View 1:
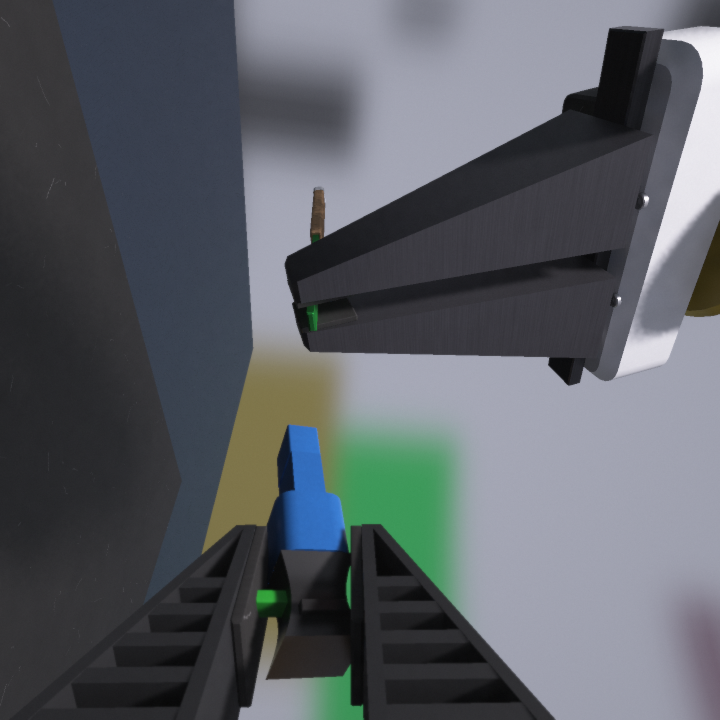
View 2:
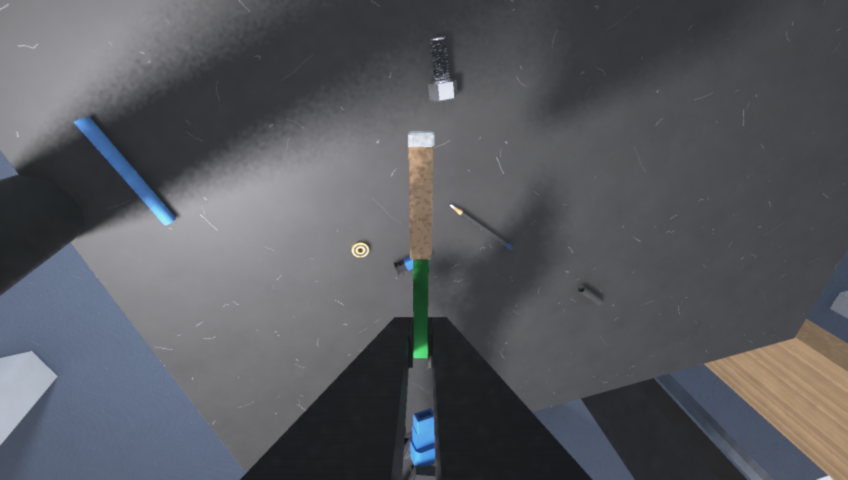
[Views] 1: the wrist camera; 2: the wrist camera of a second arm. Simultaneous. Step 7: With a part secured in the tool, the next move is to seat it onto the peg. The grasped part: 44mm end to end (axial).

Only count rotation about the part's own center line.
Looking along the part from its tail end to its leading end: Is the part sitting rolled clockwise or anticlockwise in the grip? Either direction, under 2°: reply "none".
Clockwise
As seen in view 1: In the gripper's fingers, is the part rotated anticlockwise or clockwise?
Clockwise
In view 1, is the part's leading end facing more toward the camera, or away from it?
Away
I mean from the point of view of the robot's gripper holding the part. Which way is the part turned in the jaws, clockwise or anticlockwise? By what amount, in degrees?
Clockwise, 17°
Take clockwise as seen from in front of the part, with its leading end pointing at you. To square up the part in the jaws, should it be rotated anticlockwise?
No
